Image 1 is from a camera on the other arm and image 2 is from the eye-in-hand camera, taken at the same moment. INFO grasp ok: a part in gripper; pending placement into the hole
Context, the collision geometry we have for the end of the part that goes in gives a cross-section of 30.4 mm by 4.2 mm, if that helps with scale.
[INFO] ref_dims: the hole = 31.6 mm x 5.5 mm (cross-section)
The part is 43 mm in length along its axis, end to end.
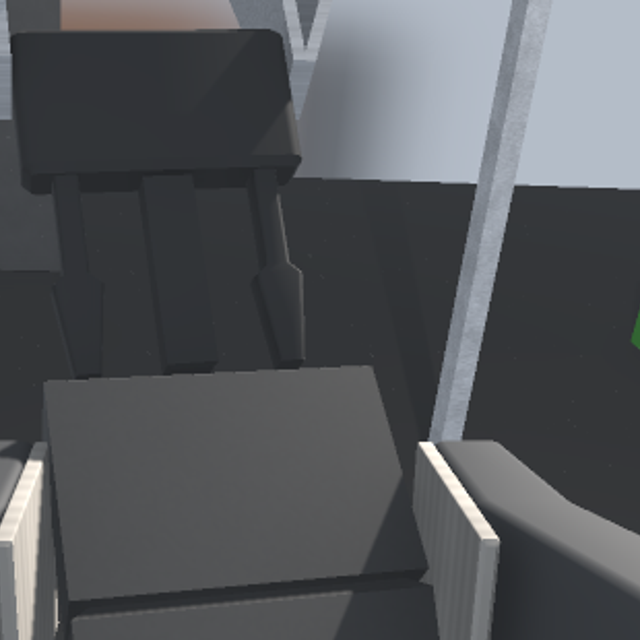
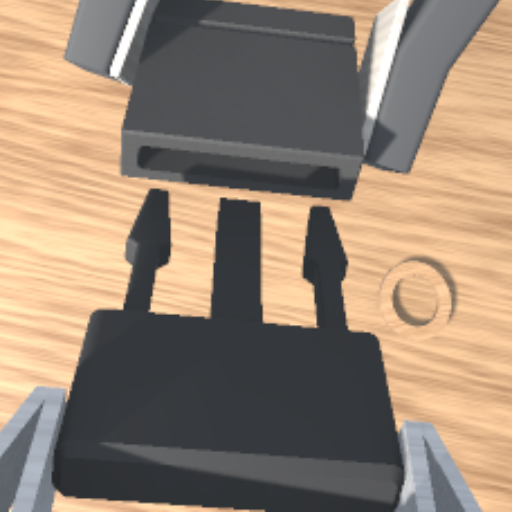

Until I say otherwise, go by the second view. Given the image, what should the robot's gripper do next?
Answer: Tilt the part's back end 16.8 degrees to the far side, pivoting on its leading end. Shift the part 2.7 mm to the near side. Then push it straight in.
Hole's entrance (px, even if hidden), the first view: (205, 398)
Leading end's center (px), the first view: (190, 372)
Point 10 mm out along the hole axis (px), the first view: (191, 328)
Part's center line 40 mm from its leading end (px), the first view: (148, 67)
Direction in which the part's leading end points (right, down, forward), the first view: [0.13, 0.97, -0.19]
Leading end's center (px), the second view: (238, 209)
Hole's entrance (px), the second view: (240, 168)
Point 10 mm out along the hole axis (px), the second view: (235, 223)
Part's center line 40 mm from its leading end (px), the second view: (231, 456)
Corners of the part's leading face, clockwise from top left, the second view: (148, 187), (330, 206), (326, 230), (146, 211)
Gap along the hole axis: 5.5 mm
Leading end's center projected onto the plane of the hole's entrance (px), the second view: (241, 179)
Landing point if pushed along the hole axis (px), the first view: (198, 411)
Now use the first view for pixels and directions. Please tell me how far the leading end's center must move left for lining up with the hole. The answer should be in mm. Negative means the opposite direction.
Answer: -1.1
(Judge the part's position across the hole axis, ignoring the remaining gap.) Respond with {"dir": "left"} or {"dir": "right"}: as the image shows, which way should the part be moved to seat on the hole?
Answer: {"dir": "right"}
